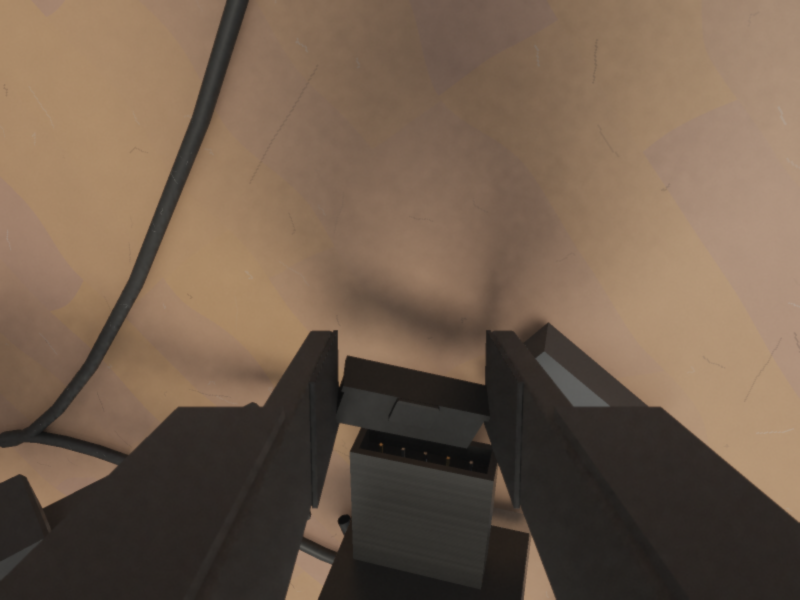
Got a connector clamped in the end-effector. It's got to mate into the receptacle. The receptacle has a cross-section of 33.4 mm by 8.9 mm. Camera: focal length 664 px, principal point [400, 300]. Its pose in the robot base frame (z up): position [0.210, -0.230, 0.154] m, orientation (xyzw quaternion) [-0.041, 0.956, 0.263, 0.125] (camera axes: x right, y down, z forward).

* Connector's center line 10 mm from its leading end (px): [413, 396]
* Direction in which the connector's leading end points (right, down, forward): [-0.28, 0.69, 0.67]

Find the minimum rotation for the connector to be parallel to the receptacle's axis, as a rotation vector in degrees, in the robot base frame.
[8, 0, 18]

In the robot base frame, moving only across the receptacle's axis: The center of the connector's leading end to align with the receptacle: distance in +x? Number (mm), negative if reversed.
-5.0

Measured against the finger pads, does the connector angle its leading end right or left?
Left
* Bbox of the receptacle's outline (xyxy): [358, 425, 492, 474]

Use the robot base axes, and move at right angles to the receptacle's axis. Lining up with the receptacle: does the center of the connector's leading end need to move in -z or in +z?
-z

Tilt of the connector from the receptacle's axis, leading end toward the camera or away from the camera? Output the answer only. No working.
Away

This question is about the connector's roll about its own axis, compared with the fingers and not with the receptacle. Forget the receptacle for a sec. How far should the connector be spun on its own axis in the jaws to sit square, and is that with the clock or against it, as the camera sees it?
2 degrees against the clock
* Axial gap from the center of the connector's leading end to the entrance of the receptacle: 13.5 mm

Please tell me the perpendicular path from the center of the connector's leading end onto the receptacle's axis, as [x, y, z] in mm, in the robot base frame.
[-5.0, 0.0, -6.3]

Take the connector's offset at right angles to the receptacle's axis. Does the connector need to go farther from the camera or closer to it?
Farther from the camera, by 5.0 mm.
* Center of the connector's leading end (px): [401, 421]

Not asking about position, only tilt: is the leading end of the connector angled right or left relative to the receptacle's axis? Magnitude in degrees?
16° left

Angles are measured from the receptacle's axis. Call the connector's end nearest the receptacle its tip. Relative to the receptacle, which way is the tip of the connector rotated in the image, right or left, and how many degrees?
Left, 16 degrees
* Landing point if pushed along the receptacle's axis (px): [400, 462]

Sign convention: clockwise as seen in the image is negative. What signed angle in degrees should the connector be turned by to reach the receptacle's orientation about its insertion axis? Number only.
-15

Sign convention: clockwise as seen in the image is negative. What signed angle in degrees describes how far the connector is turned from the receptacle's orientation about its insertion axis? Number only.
15
